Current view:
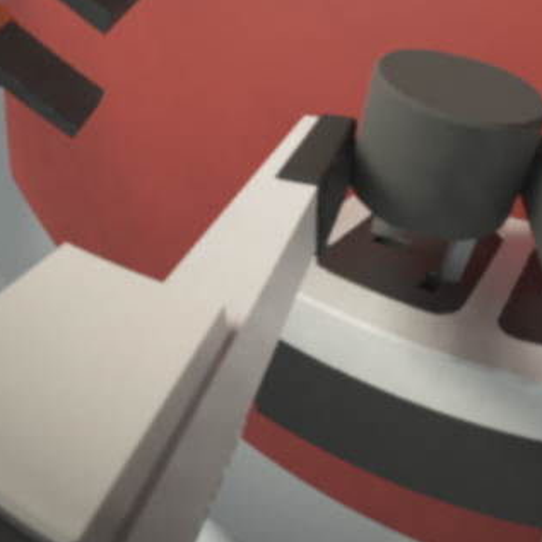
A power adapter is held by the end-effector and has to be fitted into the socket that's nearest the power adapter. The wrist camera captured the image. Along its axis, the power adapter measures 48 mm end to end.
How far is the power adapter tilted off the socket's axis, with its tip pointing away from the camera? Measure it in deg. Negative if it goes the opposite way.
7
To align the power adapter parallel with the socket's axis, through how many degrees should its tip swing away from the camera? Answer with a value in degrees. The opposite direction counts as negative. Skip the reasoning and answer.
-7
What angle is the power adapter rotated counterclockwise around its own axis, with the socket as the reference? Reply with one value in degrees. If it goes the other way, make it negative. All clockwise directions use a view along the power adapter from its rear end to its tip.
23
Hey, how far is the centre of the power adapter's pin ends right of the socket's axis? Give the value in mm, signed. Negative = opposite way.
-1
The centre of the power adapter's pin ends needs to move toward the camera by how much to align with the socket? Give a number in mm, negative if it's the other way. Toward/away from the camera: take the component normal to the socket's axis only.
-2
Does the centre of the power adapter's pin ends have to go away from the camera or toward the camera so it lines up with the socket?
away
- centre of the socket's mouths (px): (415, 250)
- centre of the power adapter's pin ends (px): (414, 238)
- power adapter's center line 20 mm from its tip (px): (433, 180)
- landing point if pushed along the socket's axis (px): (413, 253)
